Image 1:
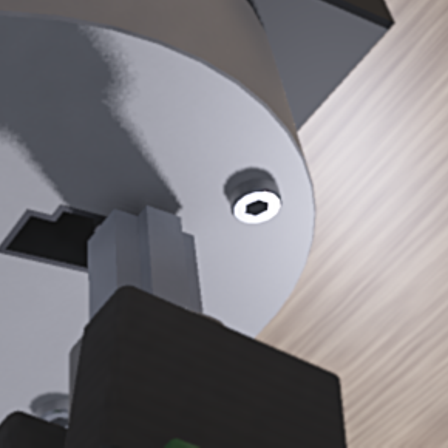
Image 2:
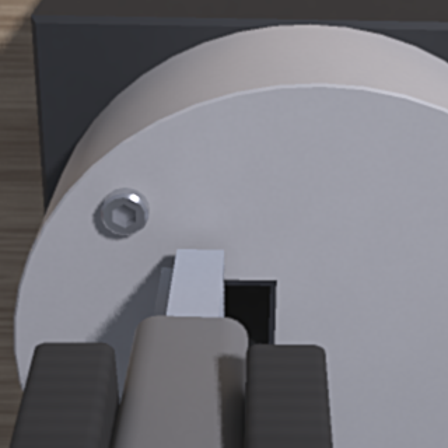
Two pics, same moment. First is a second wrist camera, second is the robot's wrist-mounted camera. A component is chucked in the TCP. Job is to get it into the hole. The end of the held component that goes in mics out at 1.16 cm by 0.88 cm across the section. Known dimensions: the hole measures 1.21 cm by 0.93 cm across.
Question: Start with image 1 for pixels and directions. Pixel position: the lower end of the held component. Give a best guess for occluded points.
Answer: (141, 236)
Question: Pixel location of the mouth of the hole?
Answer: (61, 242)
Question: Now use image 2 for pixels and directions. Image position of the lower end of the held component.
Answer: (201, 281)
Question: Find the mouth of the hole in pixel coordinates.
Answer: (245, 319)
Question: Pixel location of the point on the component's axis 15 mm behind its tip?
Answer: (191, 360)
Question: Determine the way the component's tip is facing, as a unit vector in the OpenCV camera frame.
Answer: [0.01, -0.40, 0.92]
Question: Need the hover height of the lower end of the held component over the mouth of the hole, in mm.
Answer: 1.7 mm
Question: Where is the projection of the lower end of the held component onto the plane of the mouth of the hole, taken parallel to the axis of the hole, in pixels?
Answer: (201, 274)
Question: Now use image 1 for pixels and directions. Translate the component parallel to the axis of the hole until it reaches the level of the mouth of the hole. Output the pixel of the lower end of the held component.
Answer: (140, 226)
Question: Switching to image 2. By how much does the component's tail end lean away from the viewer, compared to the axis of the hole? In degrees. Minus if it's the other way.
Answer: 4
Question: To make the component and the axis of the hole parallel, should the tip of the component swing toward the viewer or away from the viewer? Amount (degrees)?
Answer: away, 4°
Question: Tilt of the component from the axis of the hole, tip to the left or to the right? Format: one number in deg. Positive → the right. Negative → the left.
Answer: 1
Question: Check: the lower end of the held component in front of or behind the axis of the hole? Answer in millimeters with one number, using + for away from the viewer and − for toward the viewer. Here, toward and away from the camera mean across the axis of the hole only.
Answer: -7.6
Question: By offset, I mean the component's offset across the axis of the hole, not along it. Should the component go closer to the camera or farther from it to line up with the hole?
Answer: Farther
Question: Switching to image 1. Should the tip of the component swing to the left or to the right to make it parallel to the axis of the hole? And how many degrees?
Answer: left, 3°
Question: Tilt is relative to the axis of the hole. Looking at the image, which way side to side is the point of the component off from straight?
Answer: Right
